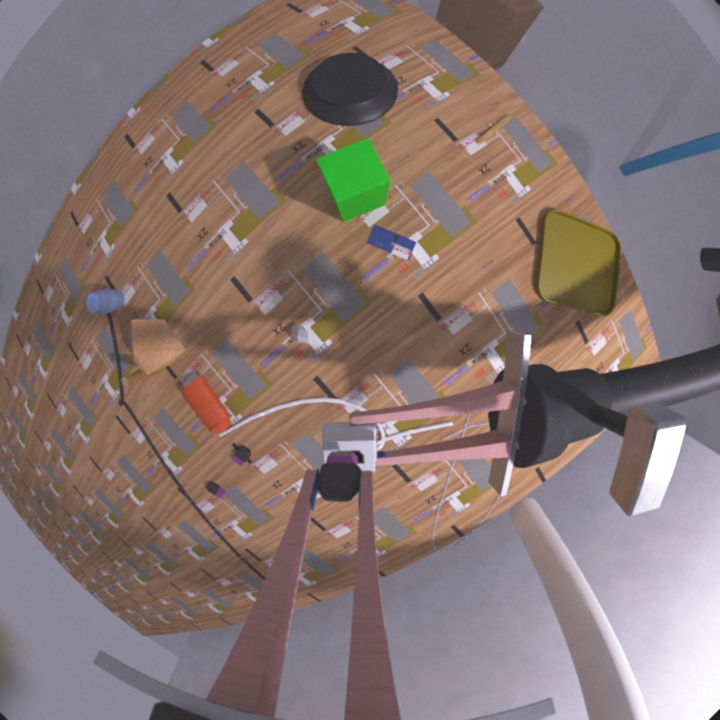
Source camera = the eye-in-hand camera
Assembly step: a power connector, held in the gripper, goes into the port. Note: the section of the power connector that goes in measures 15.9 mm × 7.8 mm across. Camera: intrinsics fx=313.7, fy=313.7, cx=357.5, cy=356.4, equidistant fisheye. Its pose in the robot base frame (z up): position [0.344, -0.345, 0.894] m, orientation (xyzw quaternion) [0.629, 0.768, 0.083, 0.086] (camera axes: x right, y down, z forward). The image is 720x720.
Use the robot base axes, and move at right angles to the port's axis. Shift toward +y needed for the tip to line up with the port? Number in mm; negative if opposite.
4.4
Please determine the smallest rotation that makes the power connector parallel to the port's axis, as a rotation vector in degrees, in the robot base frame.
[-2, -7, 0]
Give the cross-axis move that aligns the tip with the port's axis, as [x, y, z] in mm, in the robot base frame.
[5.4, 4.4, -0.1]
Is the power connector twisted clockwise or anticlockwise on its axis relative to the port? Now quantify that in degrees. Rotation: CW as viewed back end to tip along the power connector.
0°
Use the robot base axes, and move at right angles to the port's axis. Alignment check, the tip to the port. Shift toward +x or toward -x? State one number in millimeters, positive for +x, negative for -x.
5.4
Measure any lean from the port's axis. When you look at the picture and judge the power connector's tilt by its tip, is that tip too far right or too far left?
The tip is too far right.
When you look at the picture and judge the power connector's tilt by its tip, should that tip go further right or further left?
The tip should go further left.
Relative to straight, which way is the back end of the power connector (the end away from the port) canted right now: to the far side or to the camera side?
Far side
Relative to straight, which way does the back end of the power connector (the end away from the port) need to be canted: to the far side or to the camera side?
Camera side
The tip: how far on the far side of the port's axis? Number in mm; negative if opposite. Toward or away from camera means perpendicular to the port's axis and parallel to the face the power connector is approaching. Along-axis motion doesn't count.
-5.9
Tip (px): (342,457)
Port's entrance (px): (349,457)
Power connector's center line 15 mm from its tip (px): (339,475)
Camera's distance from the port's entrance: 18.0 cm
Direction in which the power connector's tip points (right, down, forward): [0.04, -0.34, 0.94]
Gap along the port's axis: 10.0 mm
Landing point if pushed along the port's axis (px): (343,448)
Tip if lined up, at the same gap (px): (348,466)
